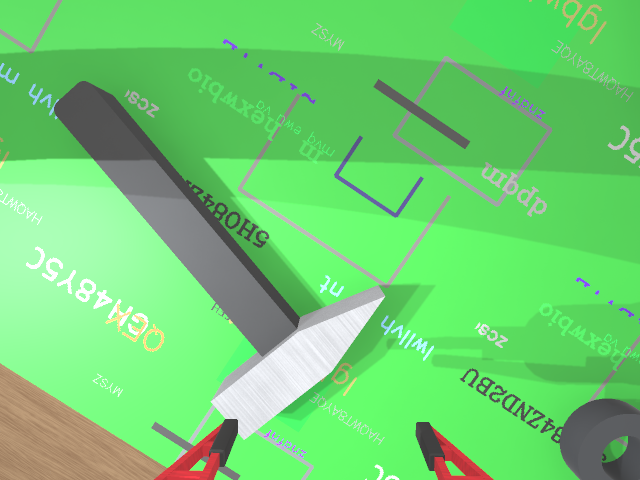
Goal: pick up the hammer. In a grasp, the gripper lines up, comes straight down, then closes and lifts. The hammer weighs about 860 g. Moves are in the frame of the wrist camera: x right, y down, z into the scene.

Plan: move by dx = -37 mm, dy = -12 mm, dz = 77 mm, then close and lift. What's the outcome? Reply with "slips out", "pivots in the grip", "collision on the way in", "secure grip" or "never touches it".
collision on the way in

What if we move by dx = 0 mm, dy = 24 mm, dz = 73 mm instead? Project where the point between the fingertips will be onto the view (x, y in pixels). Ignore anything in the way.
(324, 406)

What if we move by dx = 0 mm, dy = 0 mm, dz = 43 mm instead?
(325, 387)

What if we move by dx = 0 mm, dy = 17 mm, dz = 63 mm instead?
(324, 402)
